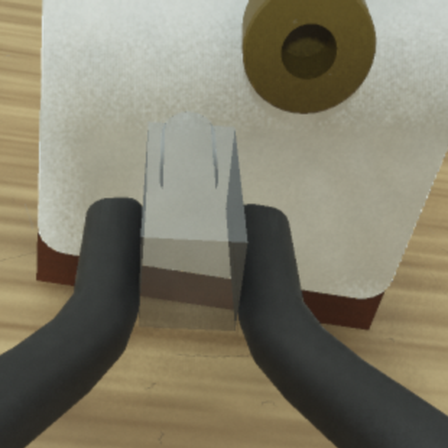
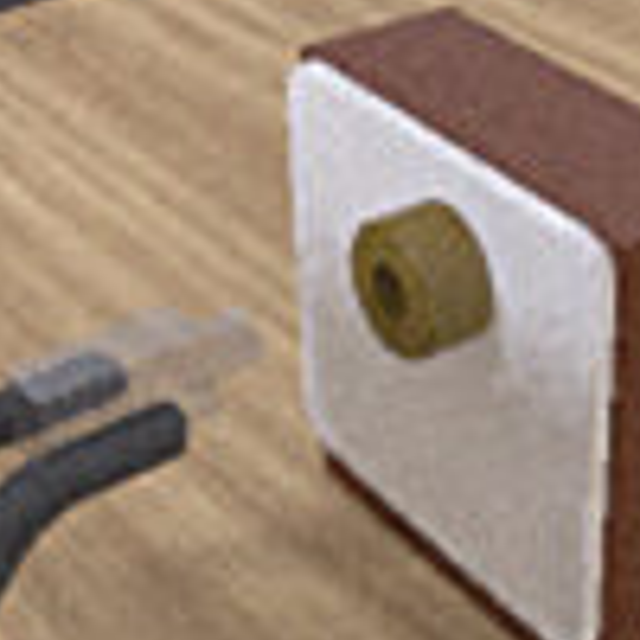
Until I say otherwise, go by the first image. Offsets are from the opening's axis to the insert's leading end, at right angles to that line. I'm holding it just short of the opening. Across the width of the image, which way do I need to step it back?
To the right.
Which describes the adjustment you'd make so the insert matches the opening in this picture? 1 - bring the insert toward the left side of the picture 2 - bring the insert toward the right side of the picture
2
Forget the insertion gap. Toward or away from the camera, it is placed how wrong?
Too far away from the camera
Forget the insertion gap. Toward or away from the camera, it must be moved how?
Toward the camera
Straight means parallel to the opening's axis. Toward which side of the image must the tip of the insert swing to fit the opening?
Right
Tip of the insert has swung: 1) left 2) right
1
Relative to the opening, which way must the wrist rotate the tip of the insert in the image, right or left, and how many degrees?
Right, 3 degrees
